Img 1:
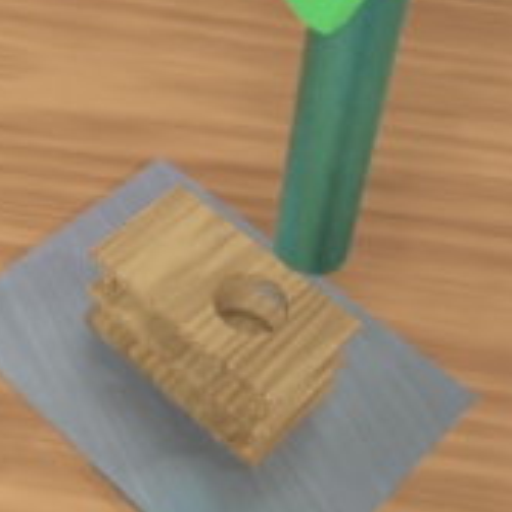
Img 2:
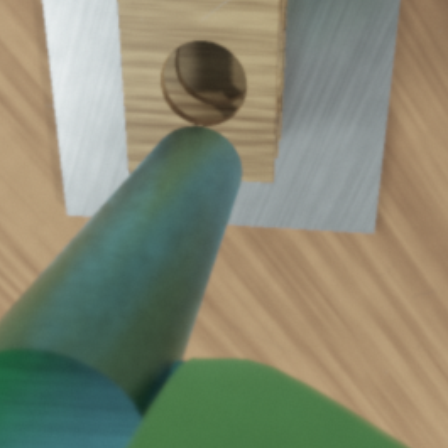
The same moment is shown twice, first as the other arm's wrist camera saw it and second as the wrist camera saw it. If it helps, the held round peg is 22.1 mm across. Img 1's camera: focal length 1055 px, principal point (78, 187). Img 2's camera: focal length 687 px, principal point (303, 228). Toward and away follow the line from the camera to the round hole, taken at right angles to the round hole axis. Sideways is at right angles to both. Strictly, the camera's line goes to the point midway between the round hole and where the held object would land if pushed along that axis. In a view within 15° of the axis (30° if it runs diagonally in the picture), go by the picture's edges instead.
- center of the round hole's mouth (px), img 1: (250, 302)
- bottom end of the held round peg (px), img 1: (310, 247)
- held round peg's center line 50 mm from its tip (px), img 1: (335, 117)
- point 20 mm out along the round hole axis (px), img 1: (261, 266)
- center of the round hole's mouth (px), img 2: (203, 84)
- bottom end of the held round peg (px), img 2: (196, 171)
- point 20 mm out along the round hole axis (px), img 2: (191, 104)
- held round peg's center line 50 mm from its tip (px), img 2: (152, 248)
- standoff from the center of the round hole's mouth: 37.2 mm
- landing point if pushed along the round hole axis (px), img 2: (218, 123)
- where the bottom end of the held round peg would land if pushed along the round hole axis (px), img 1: (285, 317)

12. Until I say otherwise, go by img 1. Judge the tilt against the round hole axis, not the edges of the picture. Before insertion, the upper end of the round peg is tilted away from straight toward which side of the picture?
Left

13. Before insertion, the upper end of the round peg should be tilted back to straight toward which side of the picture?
Right

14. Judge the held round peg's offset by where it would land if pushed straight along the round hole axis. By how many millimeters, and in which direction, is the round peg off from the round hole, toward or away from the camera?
1.1 mm toward the camera

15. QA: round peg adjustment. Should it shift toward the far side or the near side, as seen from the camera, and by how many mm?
Far side, 1.1 mm

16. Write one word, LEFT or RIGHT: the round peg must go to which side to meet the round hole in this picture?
LEFT

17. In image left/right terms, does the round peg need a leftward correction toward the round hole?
Yes

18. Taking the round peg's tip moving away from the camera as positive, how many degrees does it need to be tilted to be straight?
3.4°

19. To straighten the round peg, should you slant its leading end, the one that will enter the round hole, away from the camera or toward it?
away
